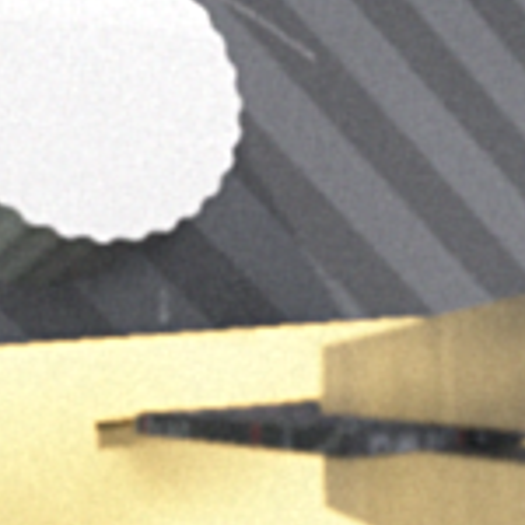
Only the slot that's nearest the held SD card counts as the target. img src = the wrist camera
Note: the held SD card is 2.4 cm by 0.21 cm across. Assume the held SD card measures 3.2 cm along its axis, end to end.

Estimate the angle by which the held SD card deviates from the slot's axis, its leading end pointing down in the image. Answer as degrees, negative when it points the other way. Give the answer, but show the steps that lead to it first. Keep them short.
Leading end at (253, 414)
30 mm back along its center line: (466, 430)
If it were straight, that would be at (432, 365)
The difference has a component of 71.7 px down in the image
At about 13.81 px/mm, that's 71.7 / 13.81 = 5.2 mm
Its tail end leans asin(5.2 / 30) = 10° that way, so its leading end points up in the image
Answer: -10

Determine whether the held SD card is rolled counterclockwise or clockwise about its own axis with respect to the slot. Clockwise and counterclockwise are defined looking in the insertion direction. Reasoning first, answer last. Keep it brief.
Across its leading end, its midline runs from (253, 403) to (253, 425)
Matched to the slot, that would run from (252, 403) to (253, 425)
So it's rolled about 2° clockwise
Answer: Clockwise

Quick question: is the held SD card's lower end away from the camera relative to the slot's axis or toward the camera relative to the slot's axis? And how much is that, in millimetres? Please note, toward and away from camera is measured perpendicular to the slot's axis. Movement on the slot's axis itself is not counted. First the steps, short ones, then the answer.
Leading end at (253, 414), slot at (217, 421)
Gap along the axis ≈ 8.8 mm
Pushed straight in, it lands at (215, 424)
Its miss has a component of 2.7 px toward the camera
Scale that way ≈ 9.28 px/mm
Offset = 2.7 / 9.28 = 0.3 mm
Answer: Toward, 0.3 mm

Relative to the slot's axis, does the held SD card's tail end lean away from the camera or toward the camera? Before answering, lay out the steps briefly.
Leading end at (253, 414)
30 mm back along its center line: (466, 430)
If it were straight, that would be at (432, 365)
The difference has a component of 18.8 px away from the camera
At about 11.18 px/mm, that's 18.8 / 11.18 = 1.7 mm
Its tail end leans asin(1.7 / 30) = 3° that way, so its leading end points toward the camera
Answer: Away

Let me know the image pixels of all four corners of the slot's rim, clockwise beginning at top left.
(94, 420), (323, 395), (327, 422), (97, 451)

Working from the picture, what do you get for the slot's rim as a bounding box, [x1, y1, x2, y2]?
[94, 395, 327, 451]

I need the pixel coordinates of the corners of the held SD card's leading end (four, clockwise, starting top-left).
(133, 410), (356, 396), (357, 417), (134, 435)

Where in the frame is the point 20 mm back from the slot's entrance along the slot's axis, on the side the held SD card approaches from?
(312, 395)

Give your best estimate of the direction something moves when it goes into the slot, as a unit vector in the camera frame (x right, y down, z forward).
[-0.54, 0.19, 0.82]

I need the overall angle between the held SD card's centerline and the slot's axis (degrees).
10°
